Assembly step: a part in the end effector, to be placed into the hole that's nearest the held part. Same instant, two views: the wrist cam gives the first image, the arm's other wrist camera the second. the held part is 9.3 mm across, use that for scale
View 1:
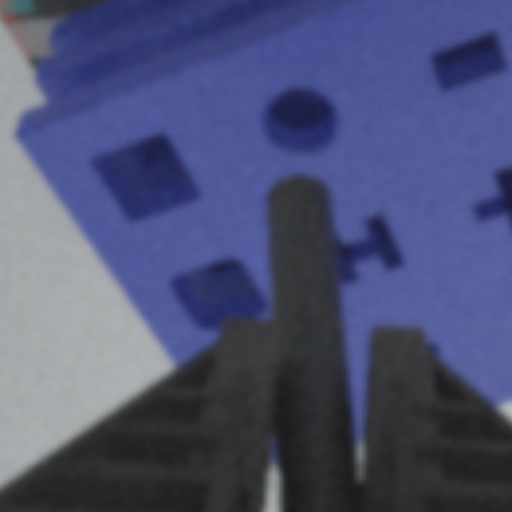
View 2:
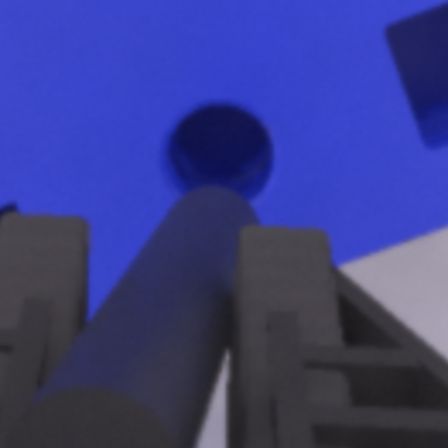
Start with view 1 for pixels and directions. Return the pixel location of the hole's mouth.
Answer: x=300, y=123
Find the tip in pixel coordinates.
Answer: x=299, y=200
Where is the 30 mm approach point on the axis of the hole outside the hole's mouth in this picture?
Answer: x=297, y=241
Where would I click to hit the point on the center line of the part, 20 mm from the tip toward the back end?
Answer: x=306, y=302
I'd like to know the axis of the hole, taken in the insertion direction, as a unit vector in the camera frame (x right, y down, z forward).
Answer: [0.02, -0.70, 0.71]
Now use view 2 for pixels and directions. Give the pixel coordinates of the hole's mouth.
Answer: x=219, y=159
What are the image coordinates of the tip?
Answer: x=212, y=236
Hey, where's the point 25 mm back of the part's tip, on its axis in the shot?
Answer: x=186, y=287
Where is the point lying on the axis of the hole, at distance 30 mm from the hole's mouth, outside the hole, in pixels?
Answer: x=212, y=224
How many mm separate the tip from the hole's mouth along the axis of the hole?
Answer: 24 mm
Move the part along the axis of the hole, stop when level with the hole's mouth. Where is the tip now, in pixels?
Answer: x=217, y=182
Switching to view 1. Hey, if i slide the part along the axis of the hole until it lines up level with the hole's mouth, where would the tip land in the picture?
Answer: x=300, y=109
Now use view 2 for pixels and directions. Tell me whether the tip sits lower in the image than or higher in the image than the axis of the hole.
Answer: Lower
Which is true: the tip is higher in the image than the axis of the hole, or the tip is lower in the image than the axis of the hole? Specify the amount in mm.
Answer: 2 mm lower
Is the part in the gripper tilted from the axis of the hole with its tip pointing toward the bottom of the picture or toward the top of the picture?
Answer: Down
